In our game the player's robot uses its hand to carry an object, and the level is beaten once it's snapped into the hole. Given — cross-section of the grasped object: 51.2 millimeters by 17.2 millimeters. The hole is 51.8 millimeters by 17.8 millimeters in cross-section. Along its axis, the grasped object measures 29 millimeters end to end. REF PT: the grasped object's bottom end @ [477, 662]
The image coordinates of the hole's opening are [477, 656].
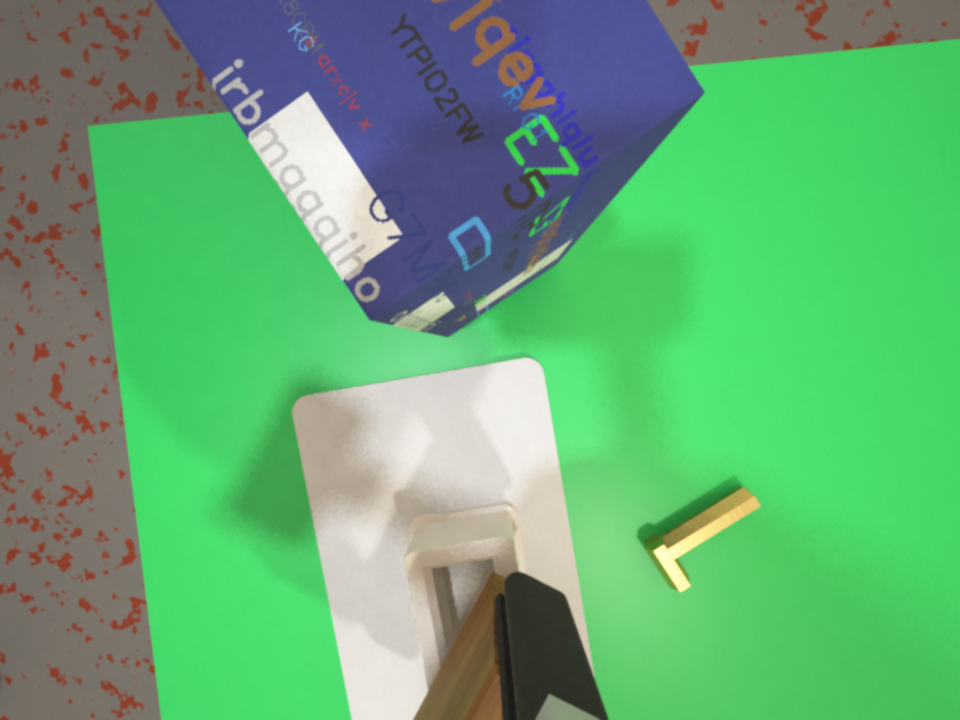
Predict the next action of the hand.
Twist the object 37° counterclockwise, as seen from its tail end. Then guide it straight in.
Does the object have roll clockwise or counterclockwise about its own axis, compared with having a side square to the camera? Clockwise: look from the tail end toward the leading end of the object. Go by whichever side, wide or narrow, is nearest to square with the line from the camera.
clockwise
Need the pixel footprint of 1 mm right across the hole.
3.5
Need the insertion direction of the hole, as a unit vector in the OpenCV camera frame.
[0.02, -0.04, 1.00]
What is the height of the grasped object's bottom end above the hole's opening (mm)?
2 mm
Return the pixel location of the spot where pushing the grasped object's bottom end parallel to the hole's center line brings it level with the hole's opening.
[477, 656]
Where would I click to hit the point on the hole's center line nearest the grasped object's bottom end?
[477, 661]
